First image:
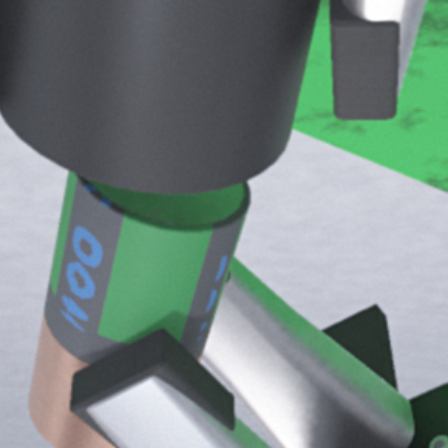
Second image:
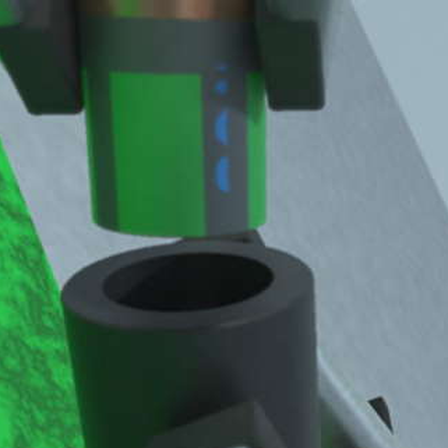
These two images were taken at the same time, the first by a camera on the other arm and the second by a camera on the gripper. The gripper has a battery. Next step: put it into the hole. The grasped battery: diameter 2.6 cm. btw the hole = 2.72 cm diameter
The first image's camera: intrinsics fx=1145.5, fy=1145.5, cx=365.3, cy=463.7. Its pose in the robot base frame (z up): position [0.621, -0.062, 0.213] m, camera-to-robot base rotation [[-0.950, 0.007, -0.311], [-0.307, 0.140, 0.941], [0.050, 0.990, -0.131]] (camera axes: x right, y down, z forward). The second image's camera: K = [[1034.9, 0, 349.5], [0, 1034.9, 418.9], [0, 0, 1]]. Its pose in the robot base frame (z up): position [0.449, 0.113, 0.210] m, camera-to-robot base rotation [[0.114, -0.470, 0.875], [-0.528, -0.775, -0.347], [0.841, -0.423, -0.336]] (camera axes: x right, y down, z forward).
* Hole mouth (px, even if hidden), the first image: (146, 102)
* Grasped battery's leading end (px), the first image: (164, 172)
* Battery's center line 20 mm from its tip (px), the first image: (137, 279)
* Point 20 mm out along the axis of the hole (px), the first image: (133, 218)
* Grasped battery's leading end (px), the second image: (180, 220)
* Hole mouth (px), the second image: (188, 280)
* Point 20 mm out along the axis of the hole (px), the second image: (176, 154)
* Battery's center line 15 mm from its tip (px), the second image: (176, 117)
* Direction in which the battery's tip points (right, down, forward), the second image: [-0.03, 0.92, 0.38]
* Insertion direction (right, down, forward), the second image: [0.02, 0.88, 0.47]
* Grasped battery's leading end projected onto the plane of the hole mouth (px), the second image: (187, 288)
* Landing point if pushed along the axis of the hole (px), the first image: (172, 107)
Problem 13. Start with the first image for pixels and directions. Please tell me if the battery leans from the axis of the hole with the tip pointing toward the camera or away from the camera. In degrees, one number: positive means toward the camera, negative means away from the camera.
-2.8
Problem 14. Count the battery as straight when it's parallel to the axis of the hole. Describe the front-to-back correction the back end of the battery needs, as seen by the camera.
Leaning away from the camera
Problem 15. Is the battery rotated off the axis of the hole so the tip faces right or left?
Right
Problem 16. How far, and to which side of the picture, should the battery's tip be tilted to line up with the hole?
5.4° to the left
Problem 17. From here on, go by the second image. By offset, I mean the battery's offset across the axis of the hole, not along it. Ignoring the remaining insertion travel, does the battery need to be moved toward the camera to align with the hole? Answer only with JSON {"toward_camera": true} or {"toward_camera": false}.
{"toward_camera": false}
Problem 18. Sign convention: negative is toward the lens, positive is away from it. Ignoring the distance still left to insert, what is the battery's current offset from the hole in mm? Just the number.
-3.5
